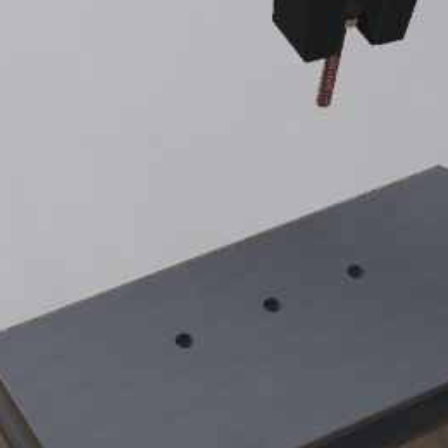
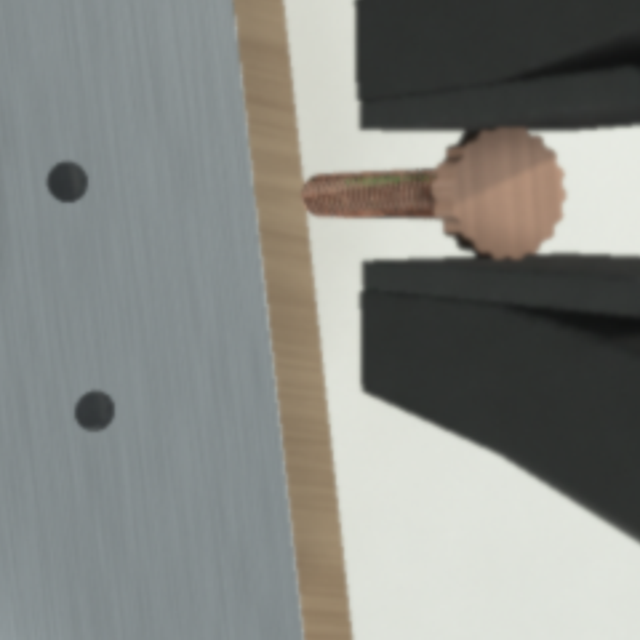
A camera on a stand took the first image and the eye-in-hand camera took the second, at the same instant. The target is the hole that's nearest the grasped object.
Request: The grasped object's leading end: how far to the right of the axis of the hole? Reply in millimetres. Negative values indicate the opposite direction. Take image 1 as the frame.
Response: +2.1
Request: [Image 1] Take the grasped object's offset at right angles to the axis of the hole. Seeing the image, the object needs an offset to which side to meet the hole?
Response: The left
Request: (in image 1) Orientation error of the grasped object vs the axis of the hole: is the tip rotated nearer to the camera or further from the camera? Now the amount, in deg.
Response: 0 degrees
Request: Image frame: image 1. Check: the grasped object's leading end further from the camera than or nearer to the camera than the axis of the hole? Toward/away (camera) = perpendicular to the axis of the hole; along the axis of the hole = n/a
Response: Further
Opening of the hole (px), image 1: [272, 305]
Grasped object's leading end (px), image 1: [322, 103]
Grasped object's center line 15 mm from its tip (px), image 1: [332, 60]
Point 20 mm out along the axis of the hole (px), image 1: [281, 260]
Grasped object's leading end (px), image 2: [320, 195]
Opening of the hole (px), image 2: [67, 182]
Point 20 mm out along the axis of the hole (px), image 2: [113, 179]
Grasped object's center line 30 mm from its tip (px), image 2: [494, 192]
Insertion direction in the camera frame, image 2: [-0.49, -0.02, 0.87]
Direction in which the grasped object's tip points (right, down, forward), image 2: [-0.49, -0.02, 0.87]
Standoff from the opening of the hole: 81.1 mm
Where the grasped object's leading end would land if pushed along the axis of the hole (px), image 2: [65, 199]
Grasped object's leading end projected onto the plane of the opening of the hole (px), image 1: [279, 304]
